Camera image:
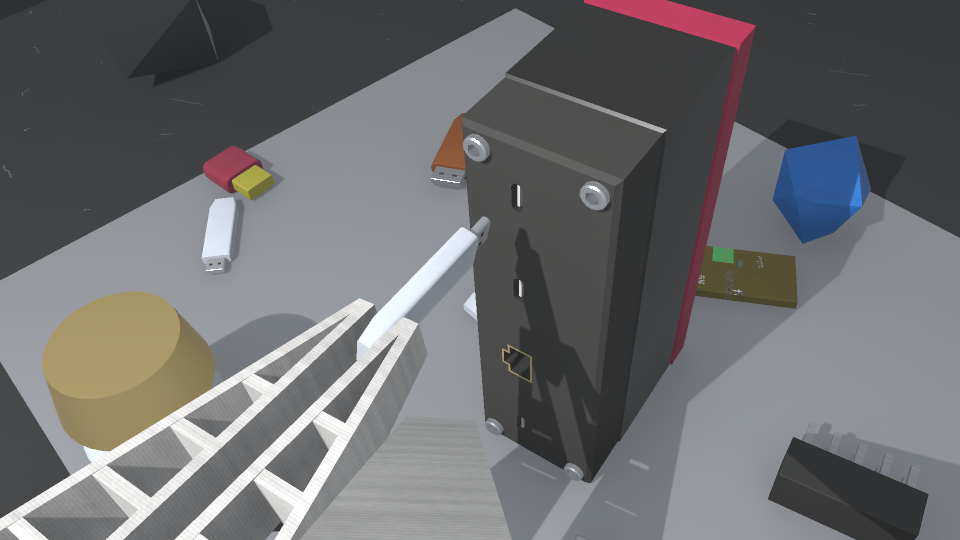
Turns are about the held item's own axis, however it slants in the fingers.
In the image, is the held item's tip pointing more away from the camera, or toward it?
away
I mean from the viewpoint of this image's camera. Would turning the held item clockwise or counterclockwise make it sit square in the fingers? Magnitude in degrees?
21 degrees counterclockwise
